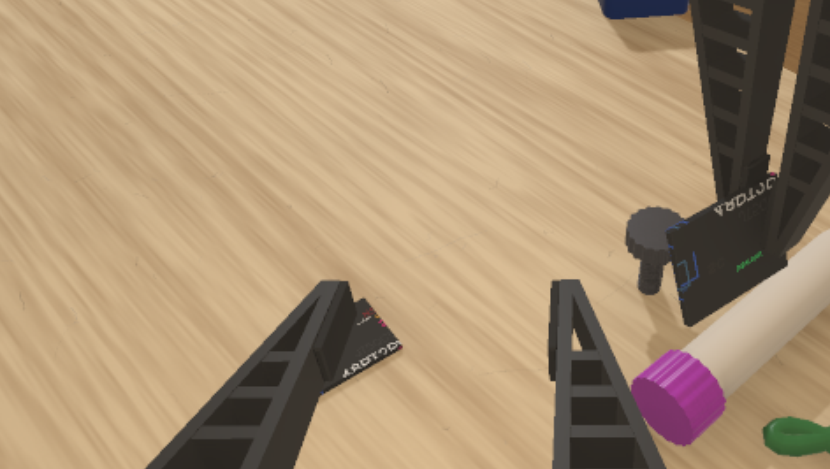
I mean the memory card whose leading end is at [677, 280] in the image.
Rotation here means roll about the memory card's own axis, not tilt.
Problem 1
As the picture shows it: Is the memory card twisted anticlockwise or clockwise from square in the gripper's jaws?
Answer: anticlockwise

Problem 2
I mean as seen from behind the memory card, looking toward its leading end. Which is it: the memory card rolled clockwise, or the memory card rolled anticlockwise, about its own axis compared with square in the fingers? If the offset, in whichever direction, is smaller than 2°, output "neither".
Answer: clockwise
